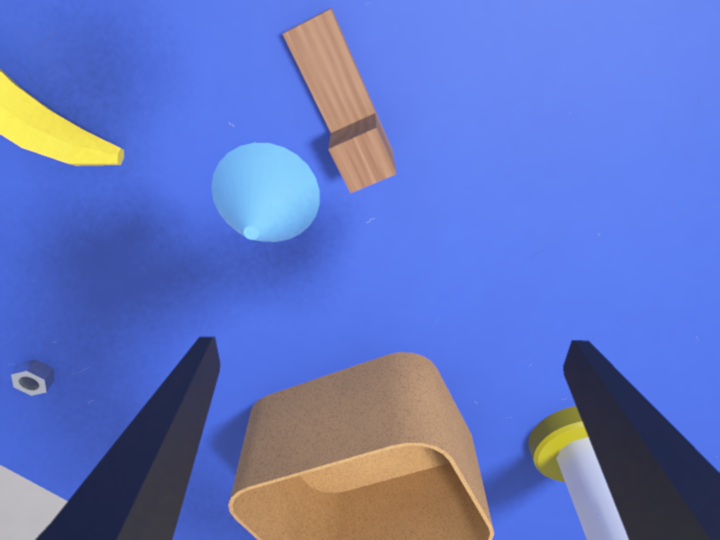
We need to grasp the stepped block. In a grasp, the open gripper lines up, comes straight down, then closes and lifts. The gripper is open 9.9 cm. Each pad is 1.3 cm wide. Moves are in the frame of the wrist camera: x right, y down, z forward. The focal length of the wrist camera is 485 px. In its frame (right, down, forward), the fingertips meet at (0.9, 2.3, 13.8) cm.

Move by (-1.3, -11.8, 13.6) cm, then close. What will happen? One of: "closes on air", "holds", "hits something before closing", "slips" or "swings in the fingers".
slips

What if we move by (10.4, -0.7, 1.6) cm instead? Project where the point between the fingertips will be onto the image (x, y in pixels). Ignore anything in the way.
(716, 321)

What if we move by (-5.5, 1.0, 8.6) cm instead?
(261, 341)
